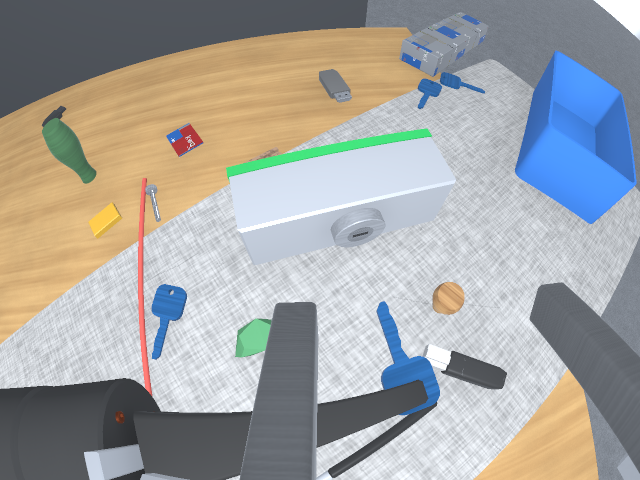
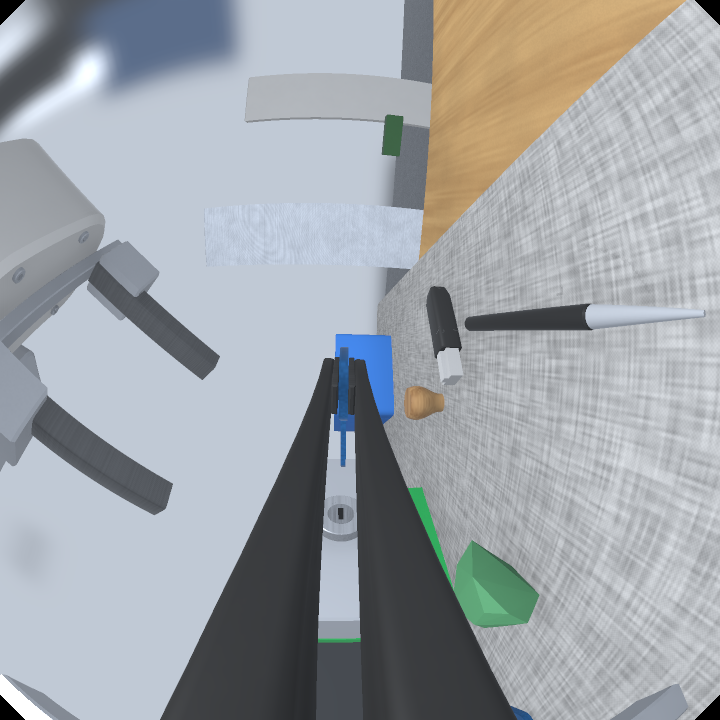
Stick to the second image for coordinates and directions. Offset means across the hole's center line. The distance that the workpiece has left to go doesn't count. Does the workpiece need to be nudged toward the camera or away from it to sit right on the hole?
Away from it

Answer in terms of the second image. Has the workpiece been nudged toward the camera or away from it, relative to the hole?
Toward it

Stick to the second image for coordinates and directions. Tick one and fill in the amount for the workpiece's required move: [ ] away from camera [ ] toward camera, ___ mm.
Away from camera, 1 mm
